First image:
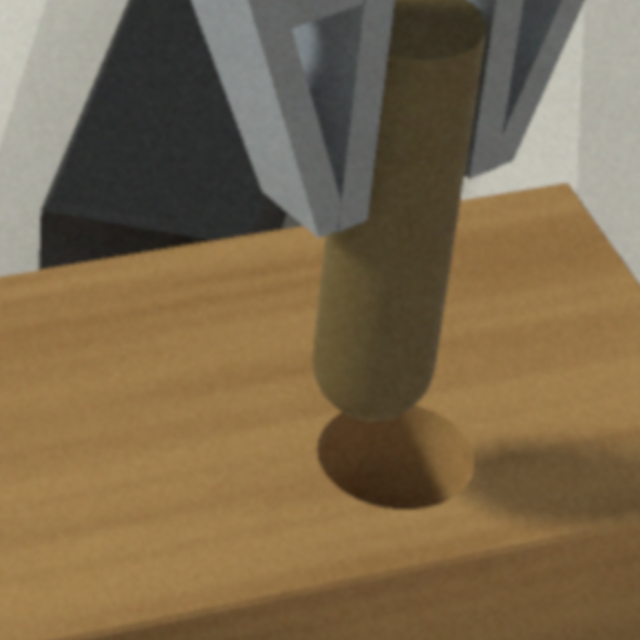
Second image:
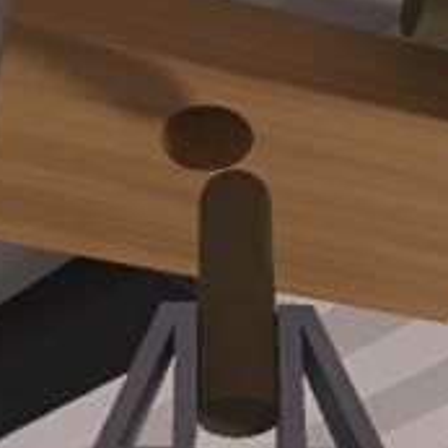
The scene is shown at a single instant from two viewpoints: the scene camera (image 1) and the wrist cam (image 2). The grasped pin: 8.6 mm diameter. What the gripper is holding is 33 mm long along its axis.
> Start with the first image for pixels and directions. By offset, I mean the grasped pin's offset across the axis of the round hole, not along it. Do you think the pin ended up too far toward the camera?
Yes

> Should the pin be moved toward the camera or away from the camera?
away from the camera

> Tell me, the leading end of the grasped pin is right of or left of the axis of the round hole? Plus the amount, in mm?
2 mm left

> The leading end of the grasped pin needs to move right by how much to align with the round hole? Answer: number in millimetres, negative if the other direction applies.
2
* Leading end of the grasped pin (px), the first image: [367, 404]
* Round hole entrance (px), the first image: [395, 454]
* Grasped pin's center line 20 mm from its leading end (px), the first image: [397, 178]
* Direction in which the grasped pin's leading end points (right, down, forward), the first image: [-0.06, 0.79, 0.62]
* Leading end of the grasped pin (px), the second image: [234, 179]
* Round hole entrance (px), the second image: [206, 139]
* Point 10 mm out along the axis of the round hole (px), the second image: [206, 201]
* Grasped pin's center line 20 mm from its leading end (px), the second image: [236, 317]
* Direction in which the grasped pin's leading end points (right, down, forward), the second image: [0.02, -0.82, 0.57]
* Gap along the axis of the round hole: 6 mm
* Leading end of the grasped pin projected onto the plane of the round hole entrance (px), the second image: [234, 139]
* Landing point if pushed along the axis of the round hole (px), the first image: [359, 471]

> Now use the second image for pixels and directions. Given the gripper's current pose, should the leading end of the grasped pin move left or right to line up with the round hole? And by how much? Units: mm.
3 mm left
